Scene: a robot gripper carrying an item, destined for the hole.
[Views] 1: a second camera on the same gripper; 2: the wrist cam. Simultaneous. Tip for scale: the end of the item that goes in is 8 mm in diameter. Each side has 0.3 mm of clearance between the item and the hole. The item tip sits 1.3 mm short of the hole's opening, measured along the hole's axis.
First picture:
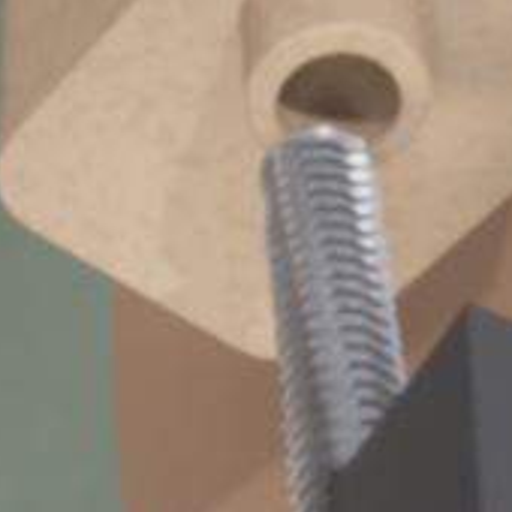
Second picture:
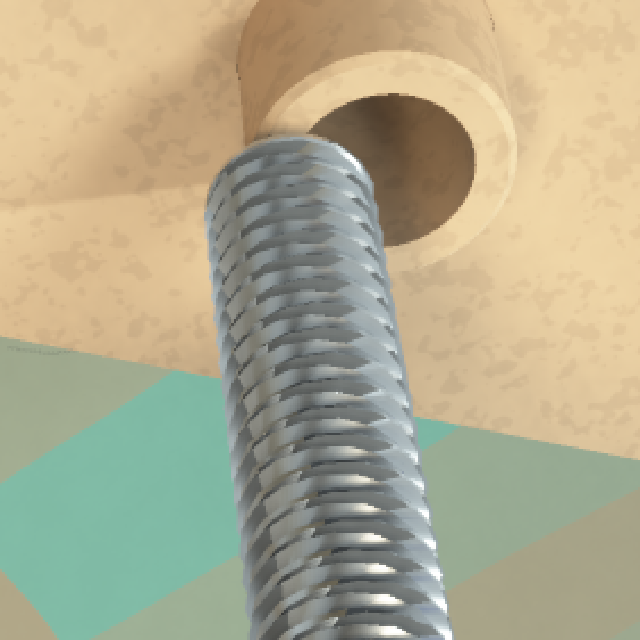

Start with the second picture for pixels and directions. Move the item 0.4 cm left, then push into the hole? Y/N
No. That move goes the wrong way. Move the item 0.4 cm right. Then guide it straight in.
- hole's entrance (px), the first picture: (338, 105)
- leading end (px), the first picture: (315, 168)
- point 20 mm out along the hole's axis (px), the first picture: (358, 311)
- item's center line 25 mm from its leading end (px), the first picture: (347, 427)
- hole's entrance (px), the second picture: (382, 173)
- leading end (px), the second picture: (287, 199)
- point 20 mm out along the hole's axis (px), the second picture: (425, 463)
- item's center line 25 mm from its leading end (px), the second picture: (343, 585)
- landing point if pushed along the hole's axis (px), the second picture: (285, 182)
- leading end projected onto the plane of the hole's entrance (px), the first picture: (314, 156)
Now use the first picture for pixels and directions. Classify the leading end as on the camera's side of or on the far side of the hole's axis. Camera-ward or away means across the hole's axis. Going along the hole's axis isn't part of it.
far side
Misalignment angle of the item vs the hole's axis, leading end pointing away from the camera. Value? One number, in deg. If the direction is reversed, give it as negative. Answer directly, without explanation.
1.0
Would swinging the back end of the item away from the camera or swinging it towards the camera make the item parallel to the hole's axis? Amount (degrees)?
away, 1.0°
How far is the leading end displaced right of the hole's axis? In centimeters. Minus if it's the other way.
-0.2
